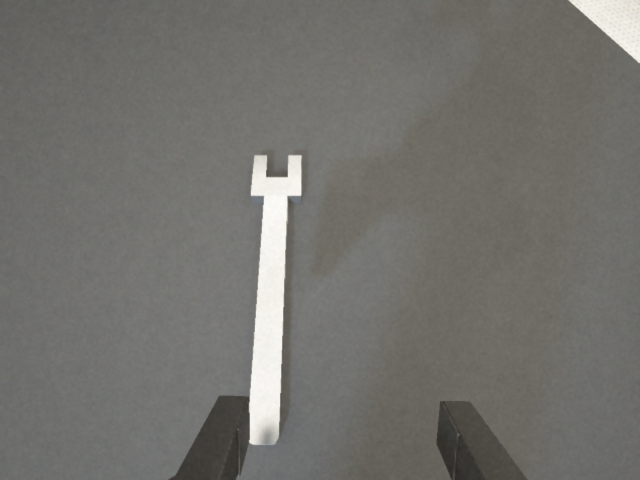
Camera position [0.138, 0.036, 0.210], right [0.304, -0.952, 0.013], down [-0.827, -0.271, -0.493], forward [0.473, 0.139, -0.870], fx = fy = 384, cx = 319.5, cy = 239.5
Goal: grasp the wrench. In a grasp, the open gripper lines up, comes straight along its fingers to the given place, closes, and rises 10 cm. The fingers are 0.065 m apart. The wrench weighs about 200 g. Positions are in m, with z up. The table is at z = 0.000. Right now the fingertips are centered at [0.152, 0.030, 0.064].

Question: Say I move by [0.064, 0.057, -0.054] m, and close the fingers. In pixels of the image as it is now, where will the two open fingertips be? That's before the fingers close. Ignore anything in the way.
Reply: [214, 274] and [329, 277]

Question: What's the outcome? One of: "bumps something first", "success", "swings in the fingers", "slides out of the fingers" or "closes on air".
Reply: success

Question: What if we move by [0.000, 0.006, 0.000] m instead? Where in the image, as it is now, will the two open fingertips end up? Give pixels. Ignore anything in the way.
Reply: [234, 412] and [421, 416]

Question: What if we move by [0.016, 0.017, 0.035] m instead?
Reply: [198, 330] and [420, 335]
